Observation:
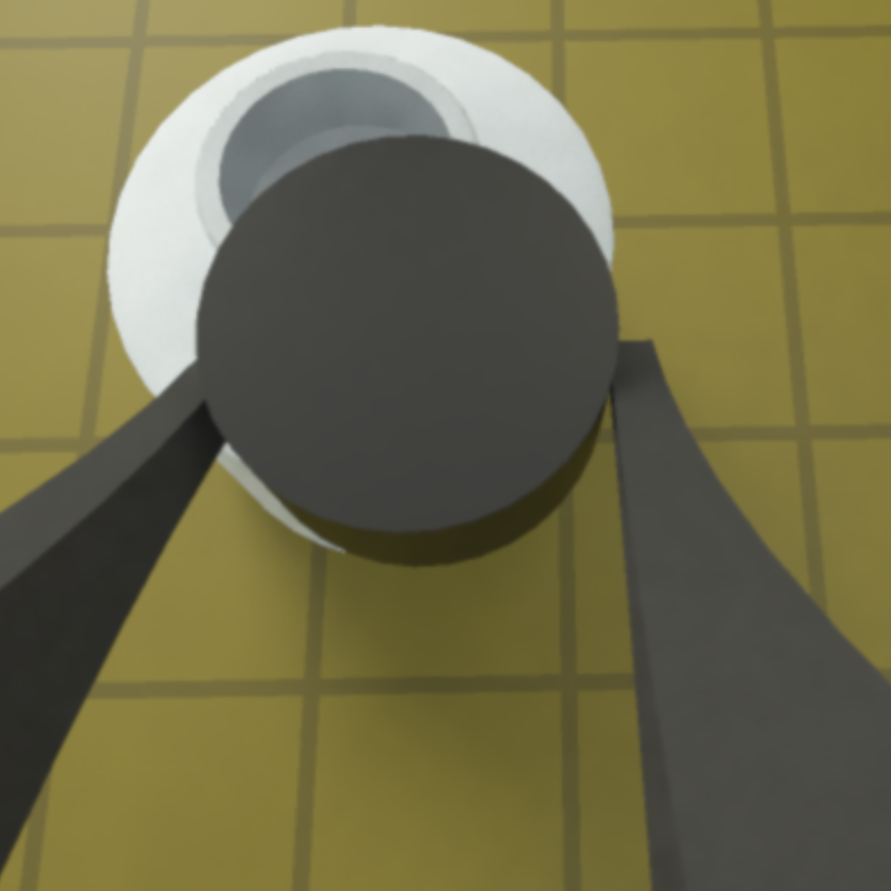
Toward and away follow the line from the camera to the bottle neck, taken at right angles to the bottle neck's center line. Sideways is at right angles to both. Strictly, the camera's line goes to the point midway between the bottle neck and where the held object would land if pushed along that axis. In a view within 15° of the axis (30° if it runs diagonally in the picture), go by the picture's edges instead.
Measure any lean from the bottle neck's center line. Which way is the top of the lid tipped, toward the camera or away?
toward
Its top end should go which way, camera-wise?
Away from the camera.
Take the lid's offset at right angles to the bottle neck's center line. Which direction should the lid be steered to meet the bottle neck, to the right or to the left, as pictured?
It should be steered to the left.
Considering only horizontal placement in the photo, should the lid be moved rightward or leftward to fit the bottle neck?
It should be moved leftward.
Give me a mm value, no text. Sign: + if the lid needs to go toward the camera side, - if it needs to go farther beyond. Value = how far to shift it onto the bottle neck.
-38.7
